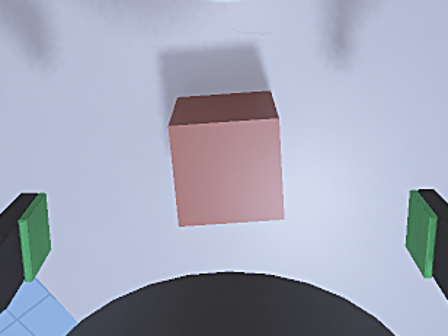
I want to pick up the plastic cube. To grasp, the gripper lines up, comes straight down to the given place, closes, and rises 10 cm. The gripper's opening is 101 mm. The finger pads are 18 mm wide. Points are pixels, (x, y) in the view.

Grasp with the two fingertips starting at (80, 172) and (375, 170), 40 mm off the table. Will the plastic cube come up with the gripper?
No.
